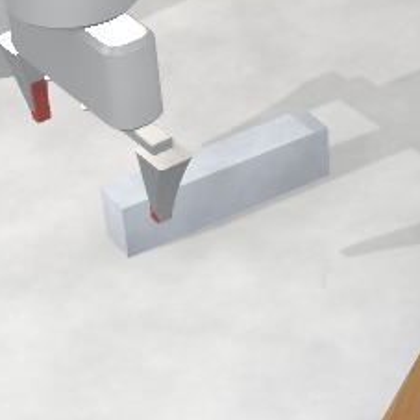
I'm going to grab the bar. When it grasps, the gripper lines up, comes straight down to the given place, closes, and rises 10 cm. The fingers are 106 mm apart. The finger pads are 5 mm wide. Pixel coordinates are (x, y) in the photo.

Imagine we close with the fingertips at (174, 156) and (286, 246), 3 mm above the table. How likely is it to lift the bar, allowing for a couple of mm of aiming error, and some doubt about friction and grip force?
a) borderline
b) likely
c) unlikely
b
